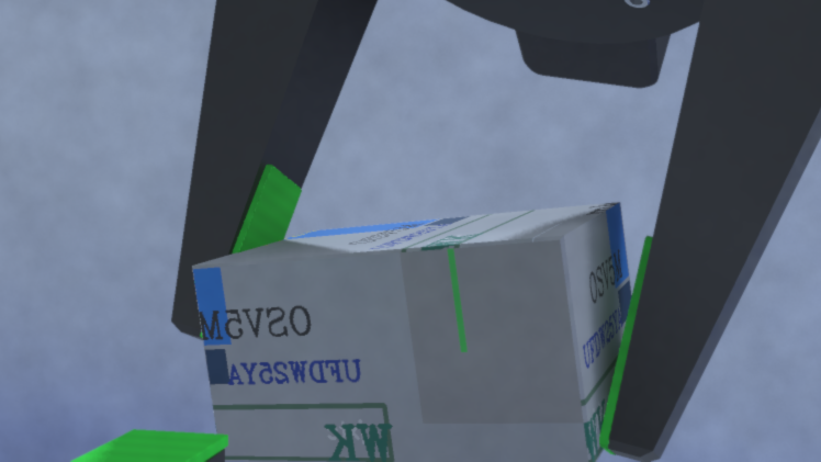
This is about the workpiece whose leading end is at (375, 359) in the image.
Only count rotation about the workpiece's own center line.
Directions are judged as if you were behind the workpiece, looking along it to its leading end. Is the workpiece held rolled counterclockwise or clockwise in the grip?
Clockwise
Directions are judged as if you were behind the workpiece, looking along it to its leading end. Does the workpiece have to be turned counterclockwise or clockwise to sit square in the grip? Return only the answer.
Counterclockwise
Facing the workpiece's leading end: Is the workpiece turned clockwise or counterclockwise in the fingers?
Counterclockwise
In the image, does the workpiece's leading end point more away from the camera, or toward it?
Toward
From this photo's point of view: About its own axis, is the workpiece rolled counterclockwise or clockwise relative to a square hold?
Counterclockwise
